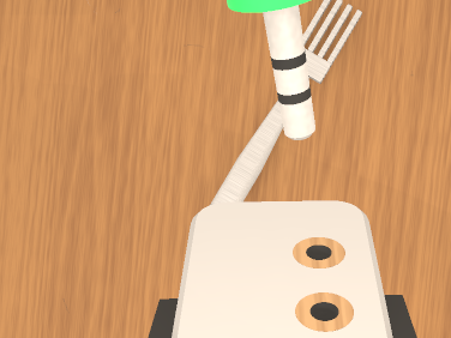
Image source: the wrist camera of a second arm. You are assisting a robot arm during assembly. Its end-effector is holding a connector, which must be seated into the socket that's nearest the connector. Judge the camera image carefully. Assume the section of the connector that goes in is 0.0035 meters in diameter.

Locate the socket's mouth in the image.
[324, 311]
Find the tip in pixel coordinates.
[300, 135]
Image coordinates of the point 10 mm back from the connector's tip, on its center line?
[285, 39]
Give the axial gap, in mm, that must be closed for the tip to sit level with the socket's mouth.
26.3 mm
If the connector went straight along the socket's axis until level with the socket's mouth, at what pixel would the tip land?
[299, 311]
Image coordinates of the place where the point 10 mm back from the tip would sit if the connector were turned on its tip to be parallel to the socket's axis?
[301, 37]
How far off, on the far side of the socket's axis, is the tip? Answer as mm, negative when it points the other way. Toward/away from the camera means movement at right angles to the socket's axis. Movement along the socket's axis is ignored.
-0.2
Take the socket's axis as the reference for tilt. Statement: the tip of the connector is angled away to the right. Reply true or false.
true
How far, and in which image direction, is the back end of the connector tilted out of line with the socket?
9° to the left
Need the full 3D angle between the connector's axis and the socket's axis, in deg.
9 degrees
